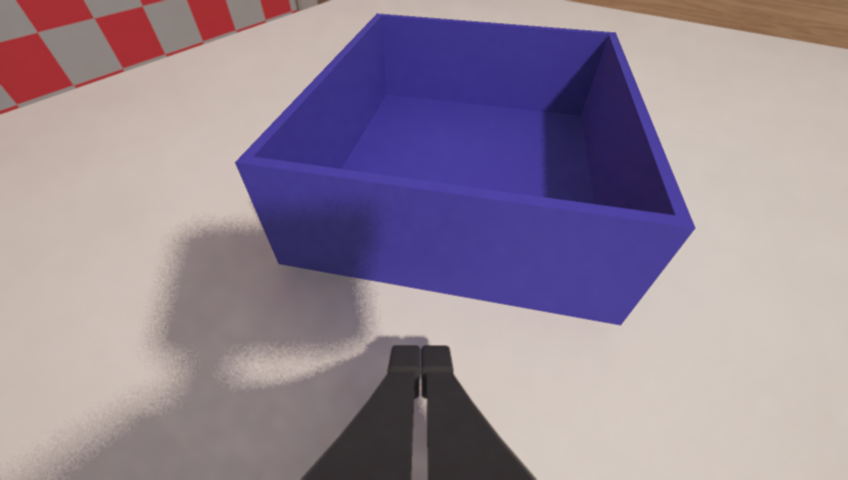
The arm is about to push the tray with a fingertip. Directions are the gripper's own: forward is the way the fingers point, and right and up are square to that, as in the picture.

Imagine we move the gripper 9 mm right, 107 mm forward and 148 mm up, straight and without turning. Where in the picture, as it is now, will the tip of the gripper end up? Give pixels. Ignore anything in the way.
(441, 3)

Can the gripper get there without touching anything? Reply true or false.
false

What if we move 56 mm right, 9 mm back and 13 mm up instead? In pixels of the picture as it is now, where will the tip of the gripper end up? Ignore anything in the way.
(630, 331)
